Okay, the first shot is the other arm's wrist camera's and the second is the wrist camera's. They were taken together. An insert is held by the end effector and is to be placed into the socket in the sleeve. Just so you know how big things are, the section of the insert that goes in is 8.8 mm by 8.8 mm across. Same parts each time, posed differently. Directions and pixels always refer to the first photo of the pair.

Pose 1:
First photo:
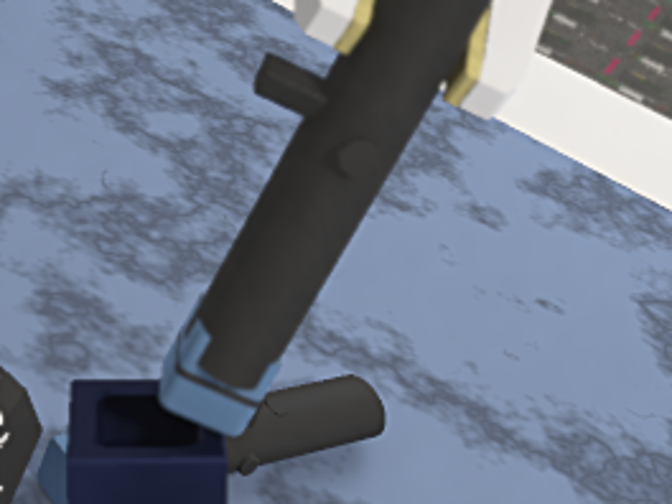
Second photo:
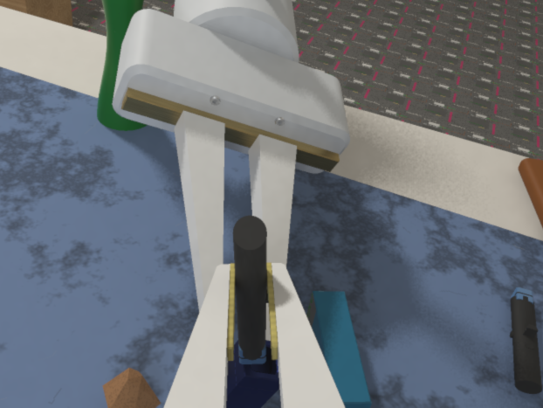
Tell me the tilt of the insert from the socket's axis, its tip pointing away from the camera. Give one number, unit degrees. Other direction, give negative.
1

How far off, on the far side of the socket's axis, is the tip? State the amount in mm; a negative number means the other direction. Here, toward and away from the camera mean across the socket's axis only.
0
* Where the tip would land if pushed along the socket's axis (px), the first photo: [200, 417]

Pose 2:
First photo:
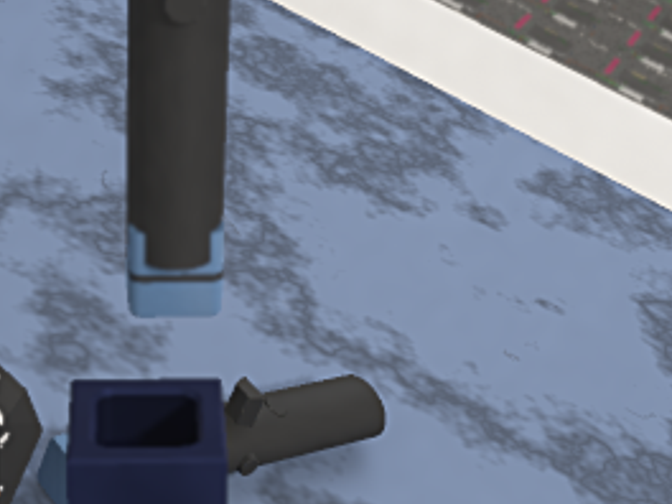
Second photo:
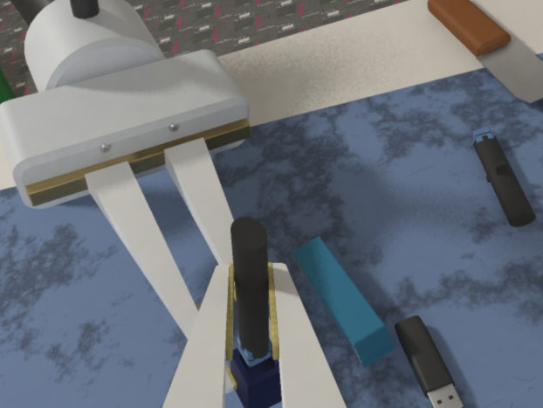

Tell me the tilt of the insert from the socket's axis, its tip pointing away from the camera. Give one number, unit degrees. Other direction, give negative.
0

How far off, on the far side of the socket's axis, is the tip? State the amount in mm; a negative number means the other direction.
3
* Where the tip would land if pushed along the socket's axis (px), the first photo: [172, 399]

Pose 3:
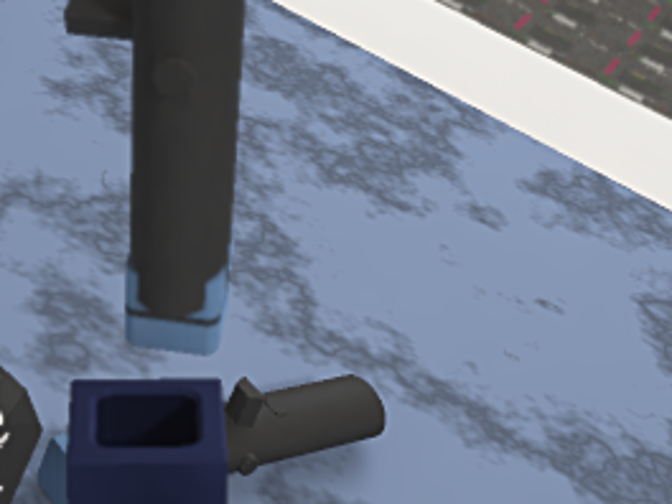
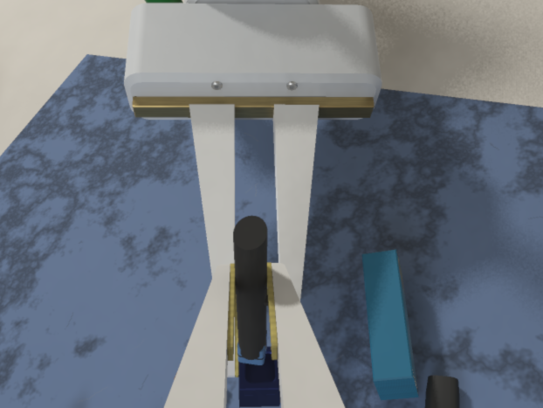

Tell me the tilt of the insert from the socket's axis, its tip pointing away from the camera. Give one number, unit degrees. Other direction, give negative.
12

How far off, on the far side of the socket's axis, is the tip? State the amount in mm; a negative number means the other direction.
-1
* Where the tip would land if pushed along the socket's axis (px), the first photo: [177, 424]

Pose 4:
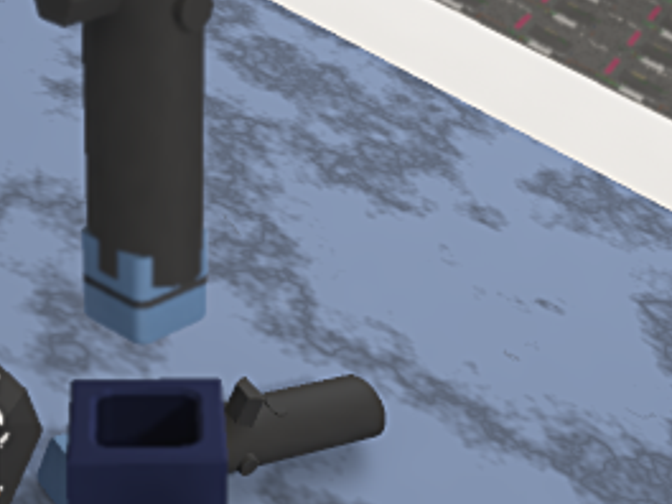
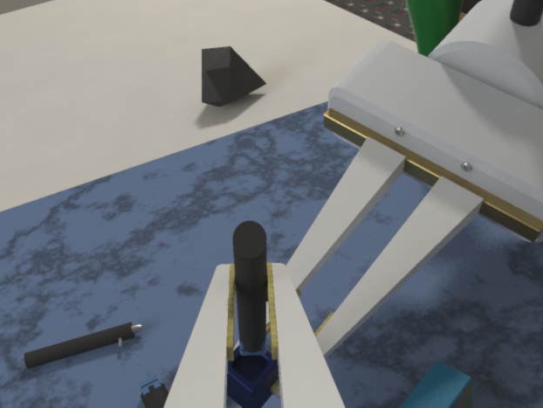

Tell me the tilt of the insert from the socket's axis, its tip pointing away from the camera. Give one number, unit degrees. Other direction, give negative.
0

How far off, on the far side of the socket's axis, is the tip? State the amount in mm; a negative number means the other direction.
-2
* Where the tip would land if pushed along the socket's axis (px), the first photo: [146, 426]

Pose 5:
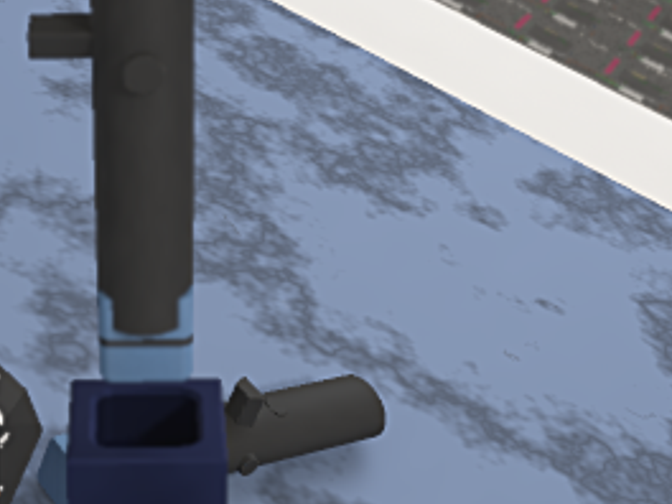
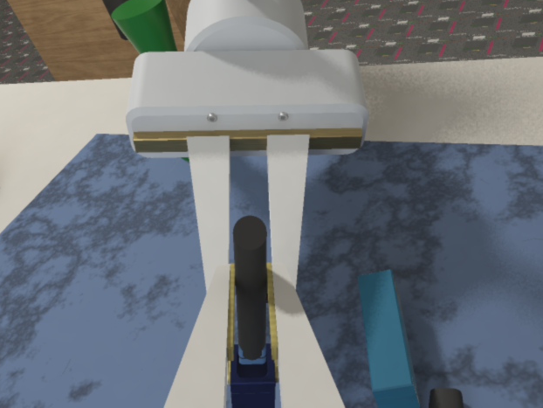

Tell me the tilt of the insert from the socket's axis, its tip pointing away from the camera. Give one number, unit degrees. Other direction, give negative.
0

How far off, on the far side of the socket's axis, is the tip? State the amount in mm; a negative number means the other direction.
0
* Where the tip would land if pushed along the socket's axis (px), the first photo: [146, 416]

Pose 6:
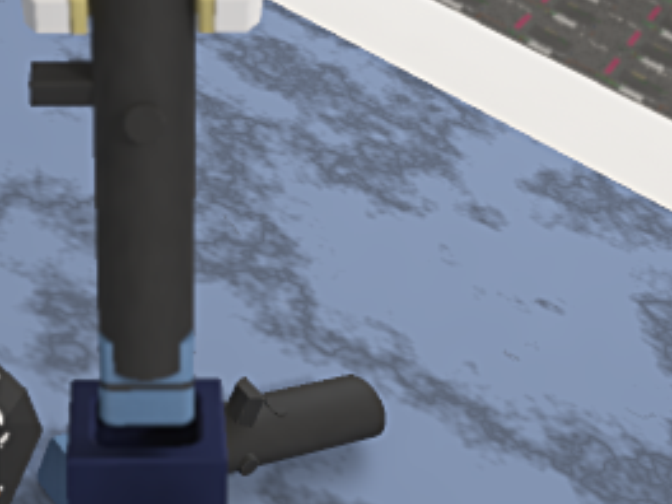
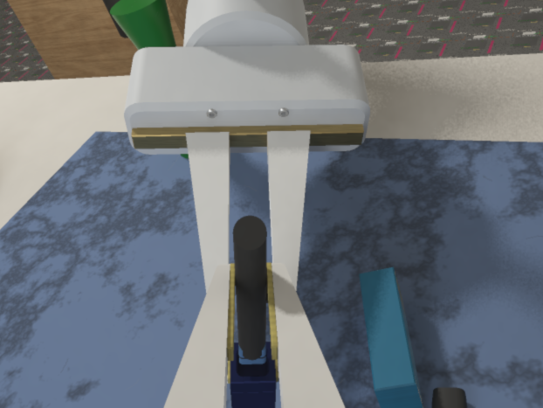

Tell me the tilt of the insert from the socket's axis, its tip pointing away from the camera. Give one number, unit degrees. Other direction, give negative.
0

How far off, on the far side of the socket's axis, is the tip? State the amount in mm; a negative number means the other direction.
-2
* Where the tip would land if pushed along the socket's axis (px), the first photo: [147, 425]
